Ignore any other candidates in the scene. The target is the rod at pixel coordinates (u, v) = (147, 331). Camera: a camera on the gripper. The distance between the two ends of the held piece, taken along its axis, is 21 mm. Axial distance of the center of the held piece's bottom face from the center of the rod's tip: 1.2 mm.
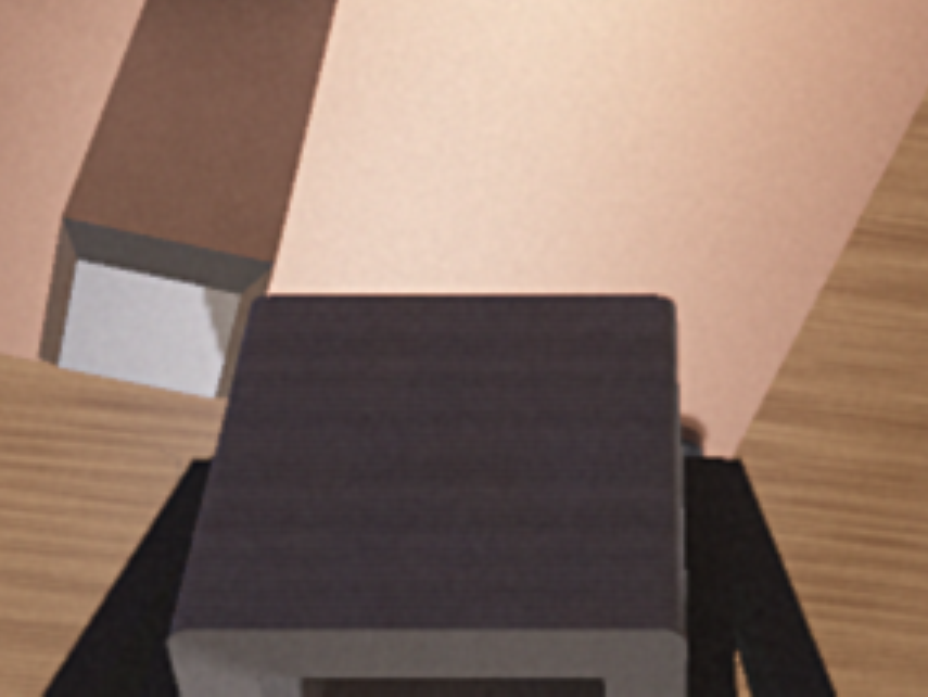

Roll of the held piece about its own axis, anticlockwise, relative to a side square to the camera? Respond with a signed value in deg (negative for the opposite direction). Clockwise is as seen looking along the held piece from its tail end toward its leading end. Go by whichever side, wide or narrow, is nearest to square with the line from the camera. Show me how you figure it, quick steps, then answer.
Across its leading end, its midline runs from [274, 431] to [675, 431]
Square to the camera, that would run from [272, 415] to [673, 446]
So it's rolled about 7° anticlockwise
Answer: 7
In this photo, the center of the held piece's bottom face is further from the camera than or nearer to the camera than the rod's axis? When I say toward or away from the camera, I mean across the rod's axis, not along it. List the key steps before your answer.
Leading end at [474, 431], rod at [147, 331]
Gap along the axis ≈ 1.2 mm
Pushed straight on, it lands at [476, 415]
Its miss has a component of 31.6 px further from the camera
Scale that way ≈ 11.58 px/mm
Offset = 31.6 / 11.58 = 2.7 mm
Answer: further
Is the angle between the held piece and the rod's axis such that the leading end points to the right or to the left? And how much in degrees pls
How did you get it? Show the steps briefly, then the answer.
Leading end at [474, 431]
10 mm back along its center line: [460, 581]
If it were straight, that would be at [460, 581]
The difference has a component of 0.0 px to the left
At about 18.52 px/mm, that's 0.0 / 18.52 = 0.0 mm
Its tail end leans asin(0.0 / 10) = 0° that way
Answer: 0°
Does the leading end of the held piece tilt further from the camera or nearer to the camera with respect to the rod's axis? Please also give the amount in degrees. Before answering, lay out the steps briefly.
Leading end at [474, 431]
10 mm back along its center line: [460, 581]
If it were straight, that would be at [460, 581]
The difference has a component of 0.0 px nearer to the camera
At about 11.47 px/mm, that's 0.0 / 11.47 = 0.0 mm
Its tail end leans asin(0.0 / 10) = 0° that way
Answer: 0°
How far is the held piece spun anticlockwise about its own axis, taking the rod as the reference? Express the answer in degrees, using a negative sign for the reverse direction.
17
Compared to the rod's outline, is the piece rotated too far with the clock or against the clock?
against
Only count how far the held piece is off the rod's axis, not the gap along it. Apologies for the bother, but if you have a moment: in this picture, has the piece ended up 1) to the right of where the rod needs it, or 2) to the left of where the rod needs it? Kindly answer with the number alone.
1
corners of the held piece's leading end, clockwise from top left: [248, 289], [677, 289], [672, 554], [296, 554]
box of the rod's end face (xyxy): [58, 260, 240, 398]
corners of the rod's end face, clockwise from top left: [77, 260], [240, 295], [213, 398], [58, 366]
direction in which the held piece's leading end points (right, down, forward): [0.00, -0.57, 0.82]
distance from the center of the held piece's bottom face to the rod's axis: 19.6 mm
